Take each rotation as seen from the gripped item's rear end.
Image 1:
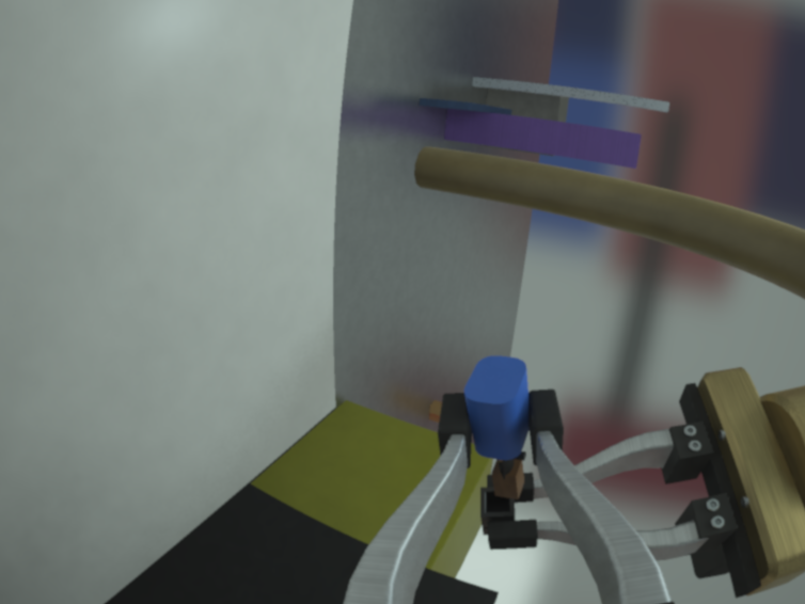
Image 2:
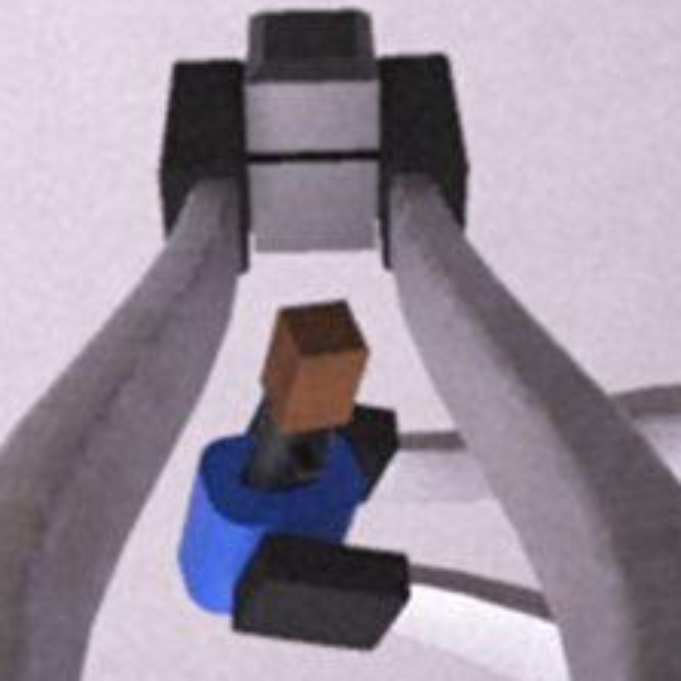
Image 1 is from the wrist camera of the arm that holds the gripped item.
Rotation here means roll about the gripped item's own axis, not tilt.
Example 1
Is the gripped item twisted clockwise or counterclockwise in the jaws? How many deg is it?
Clockwise, 18°
